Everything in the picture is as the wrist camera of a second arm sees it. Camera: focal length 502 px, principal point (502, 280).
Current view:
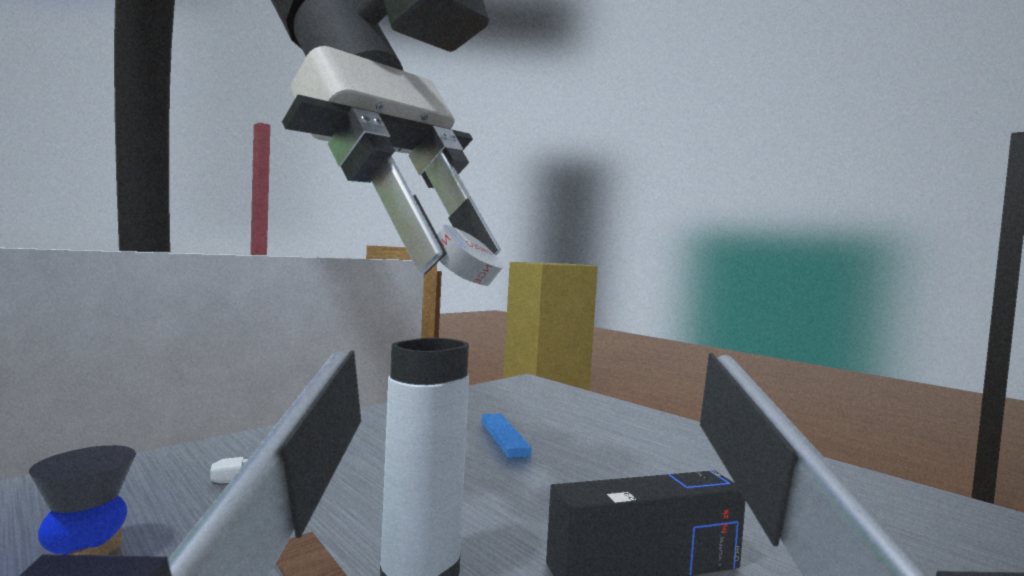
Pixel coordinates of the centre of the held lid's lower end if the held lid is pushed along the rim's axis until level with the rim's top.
(456, 333)

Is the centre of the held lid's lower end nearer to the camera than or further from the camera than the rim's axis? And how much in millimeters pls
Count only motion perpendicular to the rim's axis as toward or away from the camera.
Unclear from this view: somewhere between 29 mm further and 40 mm further. I'd look again from closer, or from another side.

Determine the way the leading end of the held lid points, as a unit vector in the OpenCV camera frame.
[-0.60, 0.76, 0.23]

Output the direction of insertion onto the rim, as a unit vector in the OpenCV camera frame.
[-0.05, 1.00, 0.06]

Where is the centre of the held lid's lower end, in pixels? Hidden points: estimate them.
(459, 264)

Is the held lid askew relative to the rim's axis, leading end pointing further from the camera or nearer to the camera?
Further

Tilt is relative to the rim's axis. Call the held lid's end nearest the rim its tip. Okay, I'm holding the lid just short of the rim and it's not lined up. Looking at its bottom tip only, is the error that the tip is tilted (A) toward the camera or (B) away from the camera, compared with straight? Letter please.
B

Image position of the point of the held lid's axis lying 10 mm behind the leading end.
(470, 250)

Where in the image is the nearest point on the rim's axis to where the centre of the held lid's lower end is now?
(434, 265)

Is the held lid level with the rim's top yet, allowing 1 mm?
No

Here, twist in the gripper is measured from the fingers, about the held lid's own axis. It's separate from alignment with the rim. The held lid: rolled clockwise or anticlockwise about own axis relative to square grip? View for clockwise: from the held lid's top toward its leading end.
Clockwise

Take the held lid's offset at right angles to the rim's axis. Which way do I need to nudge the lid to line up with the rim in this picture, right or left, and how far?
Left, 13 mm

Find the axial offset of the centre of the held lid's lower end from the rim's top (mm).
38 mm

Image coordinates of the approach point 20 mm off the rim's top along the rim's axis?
(432, 302)

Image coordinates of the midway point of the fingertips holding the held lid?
(462, 261)

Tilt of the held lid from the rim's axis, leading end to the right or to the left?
Left

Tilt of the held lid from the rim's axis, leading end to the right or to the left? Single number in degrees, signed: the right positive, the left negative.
-33

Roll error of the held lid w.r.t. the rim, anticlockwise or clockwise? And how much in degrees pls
Clockwise, 2°
